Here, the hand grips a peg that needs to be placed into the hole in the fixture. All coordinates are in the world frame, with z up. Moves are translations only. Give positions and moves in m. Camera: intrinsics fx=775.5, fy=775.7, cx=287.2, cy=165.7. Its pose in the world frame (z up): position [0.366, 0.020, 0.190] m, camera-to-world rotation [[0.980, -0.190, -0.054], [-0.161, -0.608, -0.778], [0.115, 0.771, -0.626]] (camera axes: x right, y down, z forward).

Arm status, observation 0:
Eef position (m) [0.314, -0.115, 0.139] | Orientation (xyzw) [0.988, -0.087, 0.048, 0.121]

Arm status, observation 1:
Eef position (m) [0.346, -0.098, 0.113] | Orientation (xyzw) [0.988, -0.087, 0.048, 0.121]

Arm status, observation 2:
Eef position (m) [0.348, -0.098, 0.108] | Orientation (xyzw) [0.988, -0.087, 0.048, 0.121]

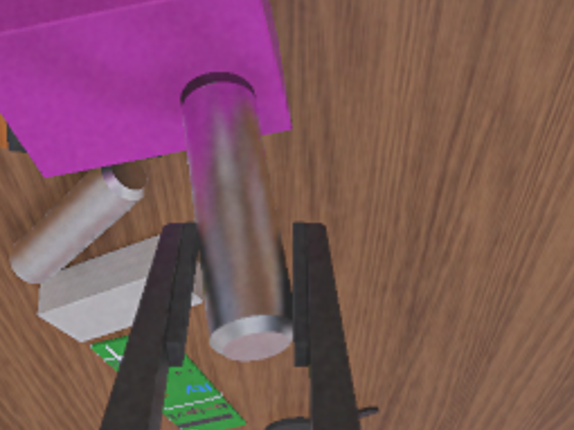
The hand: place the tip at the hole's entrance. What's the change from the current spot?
[0.000, 0.000, -0.001]

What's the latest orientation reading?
[0.988, -0.087, 0.048, 0.121]

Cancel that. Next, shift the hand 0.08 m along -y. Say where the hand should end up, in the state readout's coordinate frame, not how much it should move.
[0.348, -0.178, 0.108]
